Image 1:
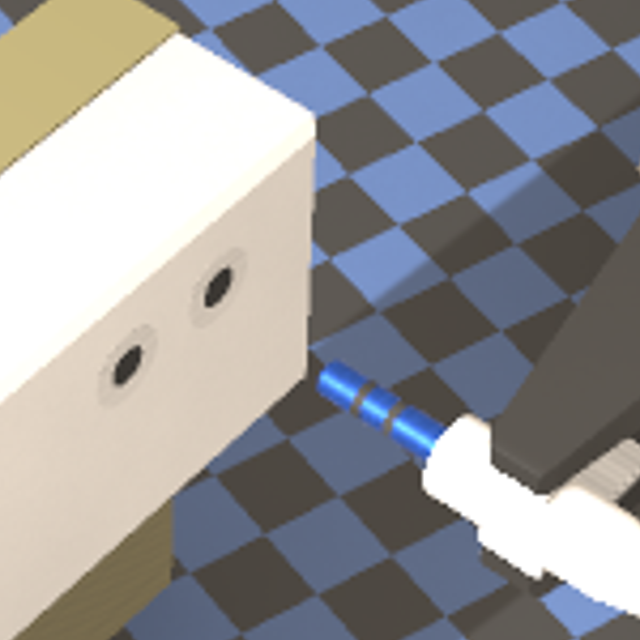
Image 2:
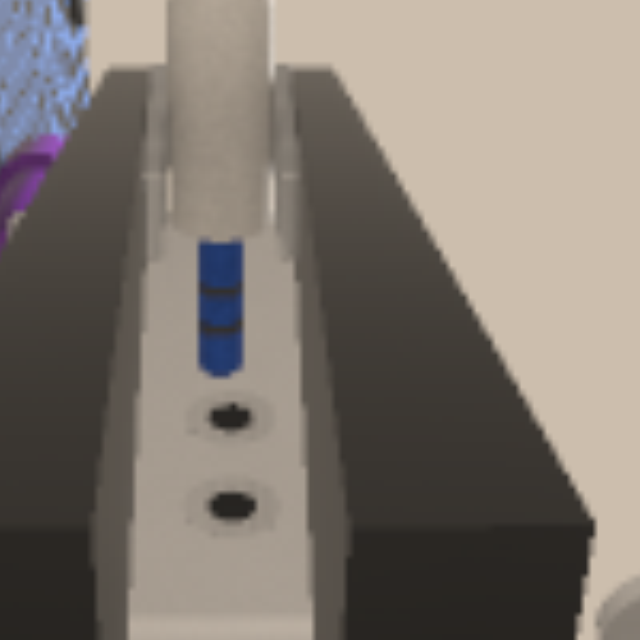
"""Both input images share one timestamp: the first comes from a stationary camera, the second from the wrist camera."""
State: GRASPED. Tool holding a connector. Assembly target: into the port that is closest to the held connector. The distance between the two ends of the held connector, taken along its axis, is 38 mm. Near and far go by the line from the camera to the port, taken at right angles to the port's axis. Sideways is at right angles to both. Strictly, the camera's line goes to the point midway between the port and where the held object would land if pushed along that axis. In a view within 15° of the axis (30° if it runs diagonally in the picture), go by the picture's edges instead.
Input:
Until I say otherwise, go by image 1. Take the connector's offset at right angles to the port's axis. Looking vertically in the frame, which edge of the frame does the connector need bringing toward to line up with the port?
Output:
The top edge
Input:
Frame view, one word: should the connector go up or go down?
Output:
up
